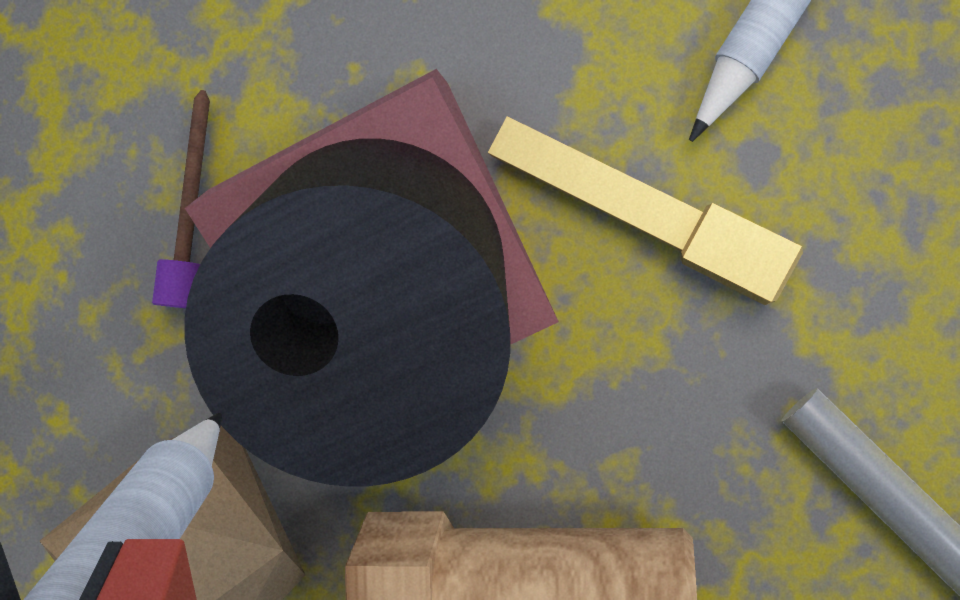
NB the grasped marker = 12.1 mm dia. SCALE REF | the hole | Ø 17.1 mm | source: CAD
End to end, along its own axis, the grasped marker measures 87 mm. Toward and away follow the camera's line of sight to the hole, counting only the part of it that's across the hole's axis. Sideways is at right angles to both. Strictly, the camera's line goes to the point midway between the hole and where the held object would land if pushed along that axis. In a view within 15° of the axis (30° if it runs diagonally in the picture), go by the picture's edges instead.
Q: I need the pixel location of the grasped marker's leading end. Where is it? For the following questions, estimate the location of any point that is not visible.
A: [219, 415]
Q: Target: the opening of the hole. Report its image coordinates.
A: [294, 335]
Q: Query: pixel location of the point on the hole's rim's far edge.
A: [274, 370]
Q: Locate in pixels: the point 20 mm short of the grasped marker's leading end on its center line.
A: [177, 472]
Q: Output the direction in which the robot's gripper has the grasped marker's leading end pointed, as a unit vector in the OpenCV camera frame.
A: [0.06, -0.34, 0.94]
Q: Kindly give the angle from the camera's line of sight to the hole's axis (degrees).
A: 25
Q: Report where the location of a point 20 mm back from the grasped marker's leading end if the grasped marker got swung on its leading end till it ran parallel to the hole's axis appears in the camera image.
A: [185, 472]
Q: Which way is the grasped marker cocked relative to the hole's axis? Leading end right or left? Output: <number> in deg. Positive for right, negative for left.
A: 3
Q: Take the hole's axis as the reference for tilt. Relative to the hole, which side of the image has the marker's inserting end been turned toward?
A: Right
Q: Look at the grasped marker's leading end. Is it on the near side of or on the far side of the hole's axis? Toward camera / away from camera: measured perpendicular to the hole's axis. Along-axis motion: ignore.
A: Far side
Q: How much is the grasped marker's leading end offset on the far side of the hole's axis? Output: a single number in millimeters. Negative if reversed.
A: 15.1
